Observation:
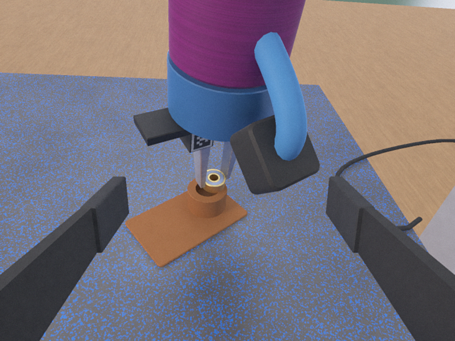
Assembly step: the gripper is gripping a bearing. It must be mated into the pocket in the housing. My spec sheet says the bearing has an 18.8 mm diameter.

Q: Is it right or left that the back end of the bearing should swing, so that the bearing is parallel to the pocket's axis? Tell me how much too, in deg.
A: 3° left
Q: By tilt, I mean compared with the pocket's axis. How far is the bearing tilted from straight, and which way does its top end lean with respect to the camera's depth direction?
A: 7 degrees, top end toward the camera
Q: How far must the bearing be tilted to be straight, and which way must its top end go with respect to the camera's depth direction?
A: 7 degrees, top end away from the camera
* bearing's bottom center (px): (213, 183)
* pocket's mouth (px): (207, 188)
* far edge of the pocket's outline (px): (207, 180)
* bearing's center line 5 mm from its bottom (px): (213, 179)
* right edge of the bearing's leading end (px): (224, 184)
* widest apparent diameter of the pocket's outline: 24 px
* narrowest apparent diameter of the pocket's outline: 16 px
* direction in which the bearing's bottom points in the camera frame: [-0.12, 0.68, 0.72]
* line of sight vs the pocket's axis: 47°
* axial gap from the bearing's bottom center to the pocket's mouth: 2.8 mm
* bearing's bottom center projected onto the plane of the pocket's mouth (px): (212, 186)
